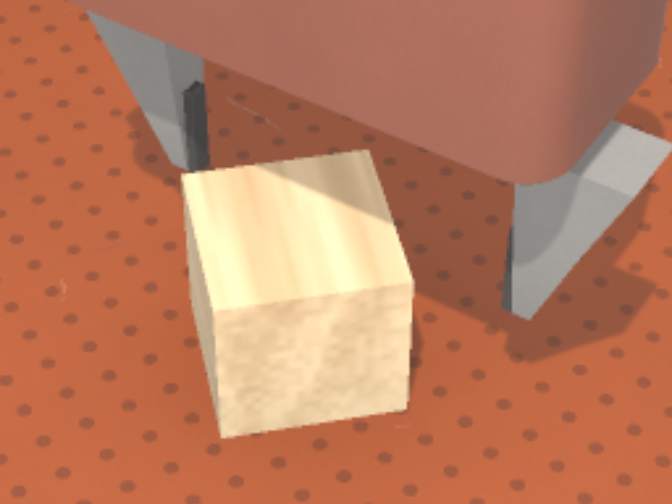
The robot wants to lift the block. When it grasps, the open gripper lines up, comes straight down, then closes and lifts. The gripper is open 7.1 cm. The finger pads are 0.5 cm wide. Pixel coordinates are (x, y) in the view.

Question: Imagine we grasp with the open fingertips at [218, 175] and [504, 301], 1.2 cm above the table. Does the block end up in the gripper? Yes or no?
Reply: No
